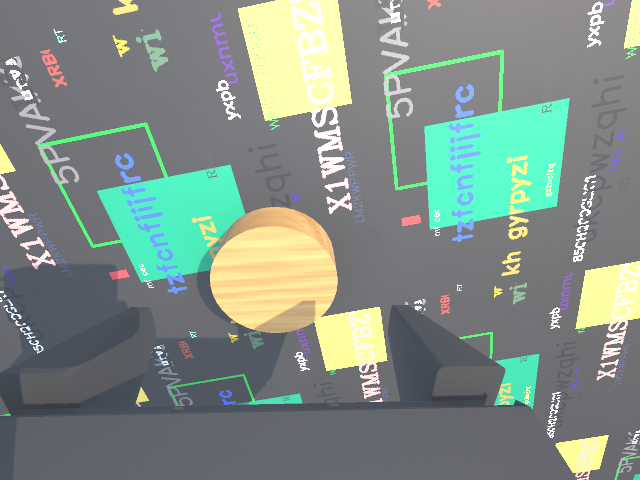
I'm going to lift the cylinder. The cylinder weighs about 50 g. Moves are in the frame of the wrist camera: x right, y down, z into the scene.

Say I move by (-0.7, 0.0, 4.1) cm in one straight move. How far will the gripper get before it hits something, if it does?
All the way
